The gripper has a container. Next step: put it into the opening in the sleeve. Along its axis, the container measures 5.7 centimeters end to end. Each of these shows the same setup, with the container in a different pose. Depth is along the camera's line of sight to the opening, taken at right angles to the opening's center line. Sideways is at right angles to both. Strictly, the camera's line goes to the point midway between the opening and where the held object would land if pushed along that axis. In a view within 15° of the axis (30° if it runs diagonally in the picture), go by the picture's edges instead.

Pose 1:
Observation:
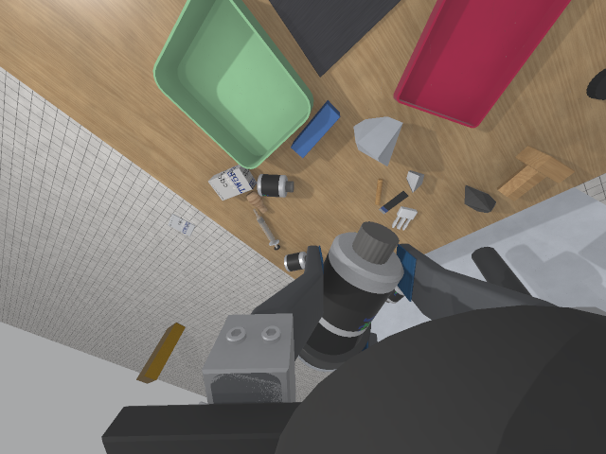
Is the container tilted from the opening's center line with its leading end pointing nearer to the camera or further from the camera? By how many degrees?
nearer, 20°
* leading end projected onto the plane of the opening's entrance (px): (335, 315)
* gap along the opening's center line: 10.5 mm

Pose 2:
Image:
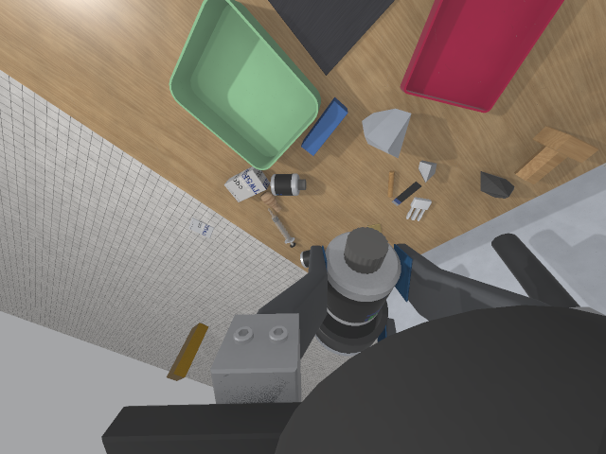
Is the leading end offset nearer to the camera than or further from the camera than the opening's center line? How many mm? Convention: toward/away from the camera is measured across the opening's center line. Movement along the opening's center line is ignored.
0.0 mm
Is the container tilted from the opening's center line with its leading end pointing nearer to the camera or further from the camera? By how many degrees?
0°
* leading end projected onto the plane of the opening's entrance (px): (348, 302)
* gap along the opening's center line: 9.4 mm

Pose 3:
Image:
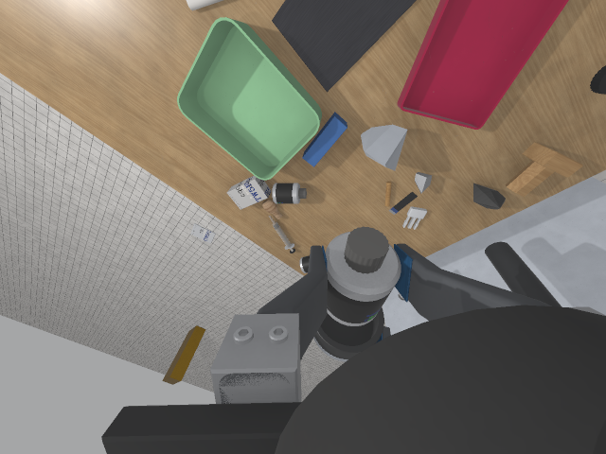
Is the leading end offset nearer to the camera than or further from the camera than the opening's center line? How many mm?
nearer, 1.4 mm
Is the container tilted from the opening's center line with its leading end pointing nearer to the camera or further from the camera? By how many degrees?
0°
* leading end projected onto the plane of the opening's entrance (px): (344, 312)
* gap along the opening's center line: 26.0 mm

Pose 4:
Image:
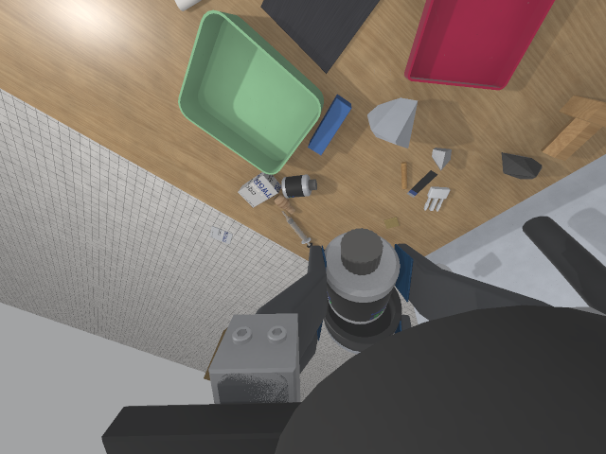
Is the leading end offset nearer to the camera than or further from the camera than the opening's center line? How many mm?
further, 0.1 mm
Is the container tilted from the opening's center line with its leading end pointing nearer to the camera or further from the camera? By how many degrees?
further, 2°
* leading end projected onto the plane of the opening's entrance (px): (356, 299)
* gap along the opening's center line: 8.4 mm

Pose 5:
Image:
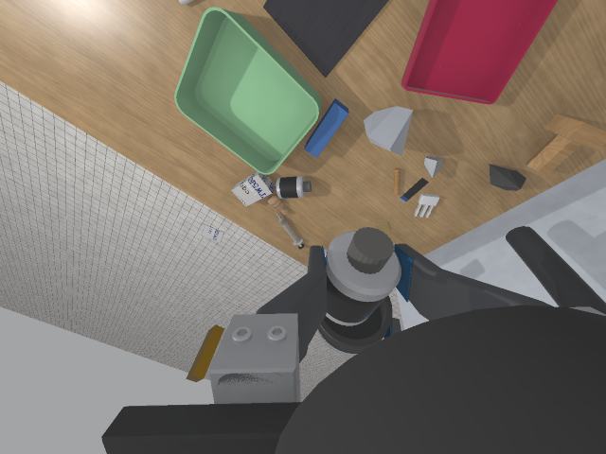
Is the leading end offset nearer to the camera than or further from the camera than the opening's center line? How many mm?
nearer, 2.1 mm
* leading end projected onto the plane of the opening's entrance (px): (342, 304)
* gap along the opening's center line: 12.5 mm
